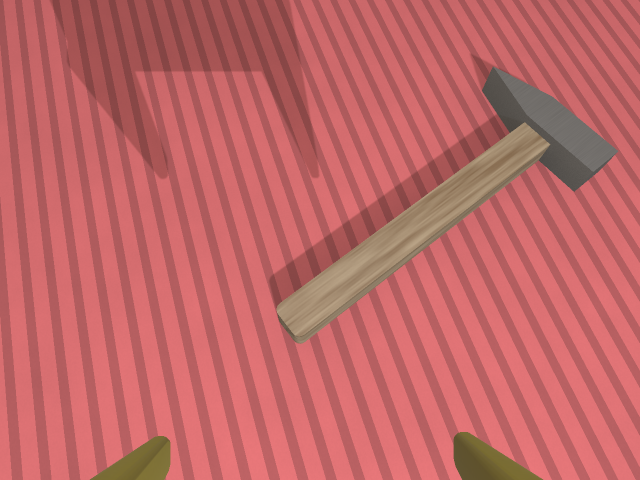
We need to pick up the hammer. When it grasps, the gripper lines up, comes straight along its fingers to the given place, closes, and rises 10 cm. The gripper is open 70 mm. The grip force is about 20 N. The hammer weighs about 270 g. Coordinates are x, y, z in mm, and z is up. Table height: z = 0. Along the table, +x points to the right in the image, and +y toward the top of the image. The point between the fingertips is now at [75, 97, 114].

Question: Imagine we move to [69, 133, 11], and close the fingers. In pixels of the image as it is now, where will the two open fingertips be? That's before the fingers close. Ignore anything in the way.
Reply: [224, 373] and [375, 371]

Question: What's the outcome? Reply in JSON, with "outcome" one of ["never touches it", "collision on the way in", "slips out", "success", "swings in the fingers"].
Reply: {"outcome": "never touches it"}

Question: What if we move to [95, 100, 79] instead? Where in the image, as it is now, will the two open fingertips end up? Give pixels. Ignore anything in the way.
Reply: [265, 444] and [488, 441]
